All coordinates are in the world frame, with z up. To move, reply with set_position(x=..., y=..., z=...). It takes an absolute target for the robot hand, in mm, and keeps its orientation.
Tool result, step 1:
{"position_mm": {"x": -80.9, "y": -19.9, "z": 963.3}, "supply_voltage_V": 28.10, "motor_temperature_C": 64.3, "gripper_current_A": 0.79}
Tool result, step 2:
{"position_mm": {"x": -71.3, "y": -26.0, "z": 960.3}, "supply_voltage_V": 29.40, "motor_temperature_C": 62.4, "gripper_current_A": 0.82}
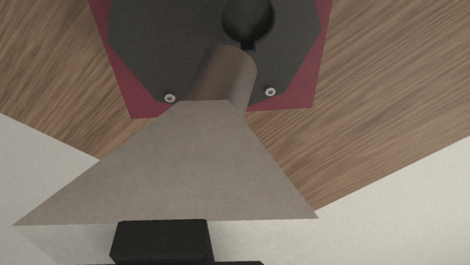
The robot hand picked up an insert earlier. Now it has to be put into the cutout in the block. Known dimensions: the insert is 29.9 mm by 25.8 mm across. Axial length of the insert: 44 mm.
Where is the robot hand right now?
{"x": -71.3, "y": -26.0, "z": 960.3}
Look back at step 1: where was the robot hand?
{"x": -80.9, "y": -19.9, "z": 963.3}
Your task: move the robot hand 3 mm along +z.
set_position(x=-71.3, y=-26.0, z=963.3)
